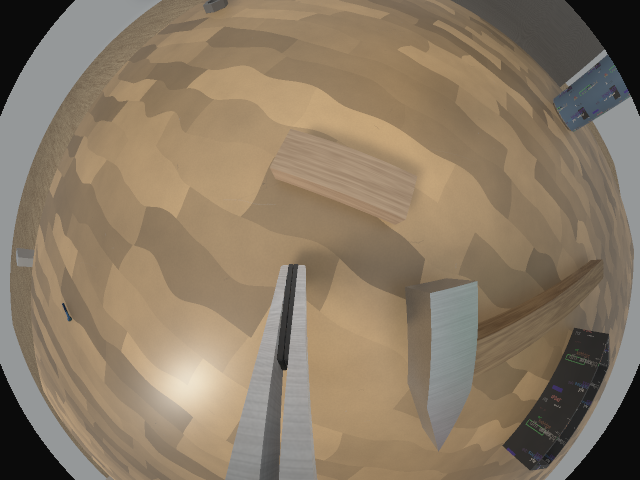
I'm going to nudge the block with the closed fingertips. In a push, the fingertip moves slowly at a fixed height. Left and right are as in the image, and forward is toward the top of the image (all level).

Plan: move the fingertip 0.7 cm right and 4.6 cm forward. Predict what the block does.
It slides, and turns clockwise by about 25° (seen from above).

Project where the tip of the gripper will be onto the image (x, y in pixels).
(312, 168)
